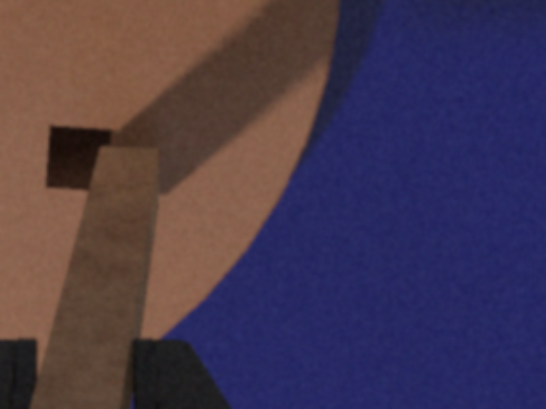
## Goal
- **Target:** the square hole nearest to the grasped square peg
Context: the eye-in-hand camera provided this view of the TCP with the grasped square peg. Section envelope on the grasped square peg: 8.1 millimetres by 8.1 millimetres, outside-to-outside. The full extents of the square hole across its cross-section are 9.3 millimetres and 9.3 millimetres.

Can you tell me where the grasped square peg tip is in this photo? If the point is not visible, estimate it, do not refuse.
[129, 175]

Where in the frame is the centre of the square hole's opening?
[80, 158]

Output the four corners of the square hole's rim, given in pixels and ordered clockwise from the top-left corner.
[49, 125], [116, 129], [111, 192], [45, 187]

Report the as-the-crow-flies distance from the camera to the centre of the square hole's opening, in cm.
20.9 cm

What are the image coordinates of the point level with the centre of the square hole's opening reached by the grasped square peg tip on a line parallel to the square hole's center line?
[129, 172]

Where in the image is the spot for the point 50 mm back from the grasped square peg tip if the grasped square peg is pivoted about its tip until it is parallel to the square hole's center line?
[144, 383]

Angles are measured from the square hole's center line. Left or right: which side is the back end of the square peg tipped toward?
Left

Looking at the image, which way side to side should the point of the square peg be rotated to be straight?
Left

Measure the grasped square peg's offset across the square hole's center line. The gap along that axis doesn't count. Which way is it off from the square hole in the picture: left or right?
Right

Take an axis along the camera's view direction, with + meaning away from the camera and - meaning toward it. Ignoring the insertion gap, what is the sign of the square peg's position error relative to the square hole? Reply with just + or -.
+

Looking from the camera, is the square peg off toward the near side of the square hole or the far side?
Far side

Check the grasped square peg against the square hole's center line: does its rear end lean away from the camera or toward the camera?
toward

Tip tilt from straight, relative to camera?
5° away from the camera.
